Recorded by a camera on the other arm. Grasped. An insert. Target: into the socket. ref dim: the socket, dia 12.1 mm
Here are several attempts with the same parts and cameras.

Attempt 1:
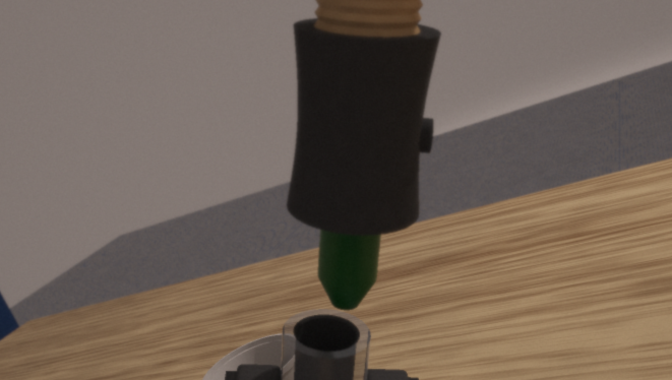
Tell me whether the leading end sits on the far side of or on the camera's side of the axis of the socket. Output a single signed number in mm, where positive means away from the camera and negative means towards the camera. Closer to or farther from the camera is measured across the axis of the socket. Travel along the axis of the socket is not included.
+4.2
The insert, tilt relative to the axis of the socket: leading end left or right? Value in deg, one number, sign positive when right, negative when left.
0
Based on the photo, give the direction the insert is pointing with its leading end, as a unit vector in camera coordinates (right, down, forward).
[-0.04, 0.92, 0.39]

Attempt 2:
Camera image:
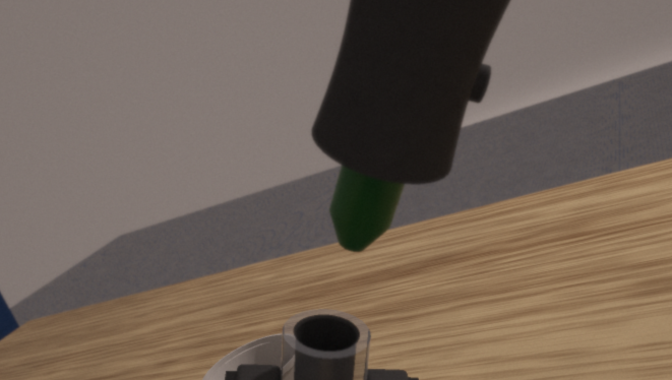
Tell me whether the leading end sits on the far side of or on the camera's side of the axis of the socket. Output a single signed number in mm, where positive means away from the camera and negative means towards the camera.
+1.9
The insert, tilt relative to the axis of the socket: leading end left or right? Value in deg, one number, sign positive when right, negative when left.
-10
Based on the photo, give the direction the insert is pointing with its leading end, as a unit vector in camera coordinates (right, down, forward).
[-0.21, 0.83, 0.52]

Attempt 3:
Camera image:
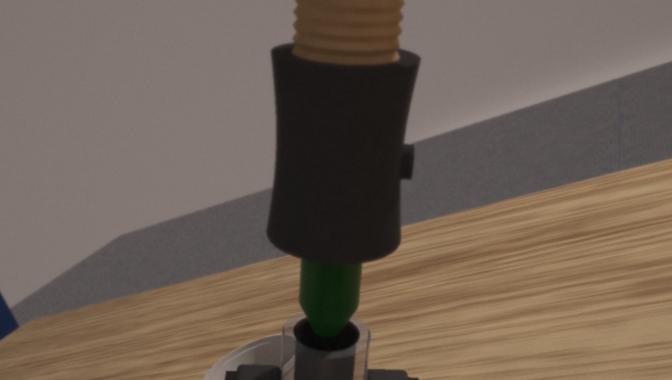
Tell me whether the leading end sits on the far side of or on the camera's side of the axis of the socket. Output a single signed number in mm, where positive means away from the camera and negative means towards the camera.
+0.1
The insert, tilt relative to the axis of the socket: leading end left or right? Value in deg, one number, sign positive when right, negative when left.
0
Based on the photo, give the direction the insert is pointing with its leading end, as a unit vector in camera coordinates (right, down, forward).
[-0.04, 0.92, 0.39]

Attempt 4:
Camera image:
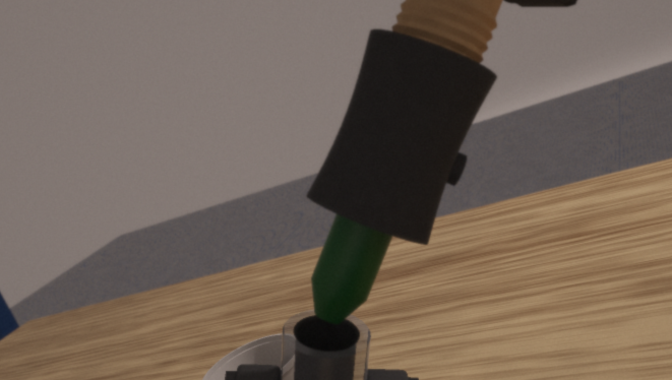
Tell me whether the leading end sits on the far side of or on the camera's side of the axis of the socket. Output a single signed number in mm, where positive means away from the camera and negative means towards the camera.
0.0
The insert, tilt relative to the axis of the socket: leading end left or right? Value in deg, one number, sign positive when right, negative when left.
-17
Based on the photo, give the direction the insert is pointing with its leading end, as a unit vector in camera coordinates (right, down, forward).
[-0.36, 0.93, 0.13]

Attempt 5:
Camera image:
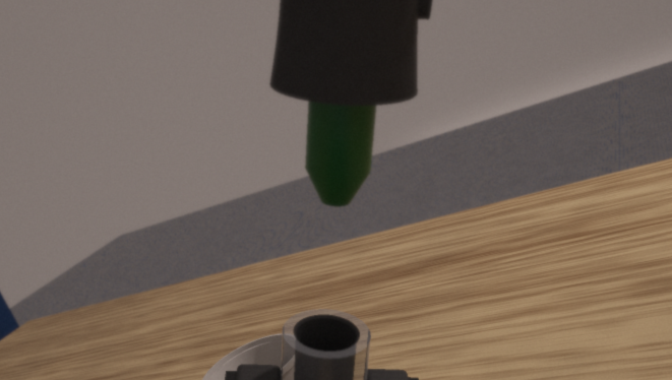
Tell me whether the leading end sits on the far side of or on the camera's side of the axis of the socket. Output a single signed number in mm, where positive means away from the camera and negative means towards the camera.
0.0
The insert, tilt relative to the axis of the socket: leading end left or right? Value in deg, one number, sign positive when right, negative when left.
0
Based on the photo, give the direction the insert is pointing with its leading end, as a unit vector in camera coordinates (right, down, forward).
[-0.04, 0.92, 0.39]

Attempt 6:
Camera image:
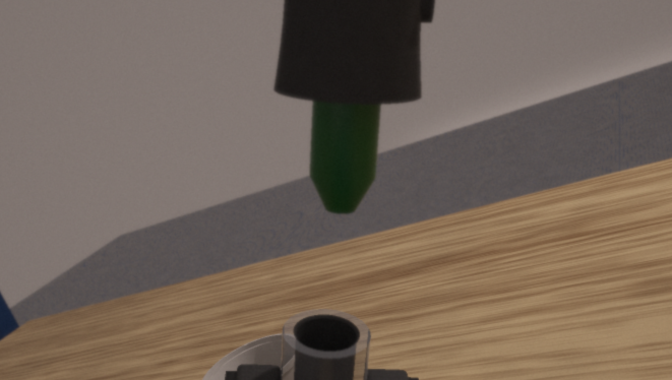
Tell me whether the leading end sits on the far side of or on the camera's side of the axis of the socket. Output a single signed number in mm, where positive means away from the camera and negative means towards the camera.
-2.1
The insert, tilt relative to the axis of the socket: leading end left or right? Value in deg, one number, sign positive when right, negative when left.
+1
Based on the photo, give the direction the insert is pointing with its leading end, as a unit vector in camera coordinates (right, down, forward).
[-0.04, 0.95, 0.31]

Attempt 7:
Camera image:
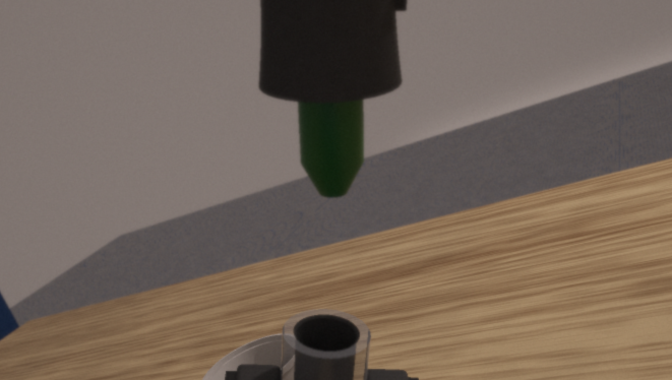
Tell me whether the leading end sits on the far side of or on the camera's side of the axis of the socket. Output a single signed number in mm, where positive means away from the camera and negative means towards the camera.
+4.7
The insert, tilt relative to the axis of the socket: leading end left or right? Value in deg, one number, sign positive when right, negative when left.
+5
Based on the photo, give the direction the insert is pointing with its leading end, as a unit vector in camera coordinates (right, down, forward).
[0.05, 0.90, 0.43]

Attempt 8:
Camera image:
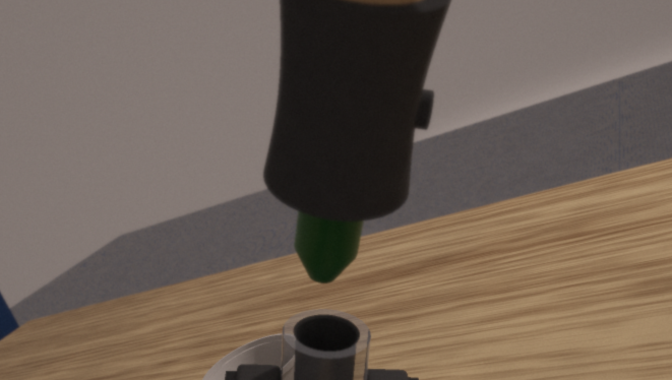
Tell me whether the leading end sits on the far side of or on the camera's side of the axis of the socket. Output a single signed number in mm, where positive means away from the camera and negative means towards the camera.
-1.8
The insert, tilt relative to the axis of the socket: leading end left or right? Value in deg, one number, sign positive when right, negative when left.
-4
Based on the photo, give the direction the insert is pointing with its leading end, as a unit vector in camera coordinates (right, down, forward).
[-0.10, 0.82, 0.56]
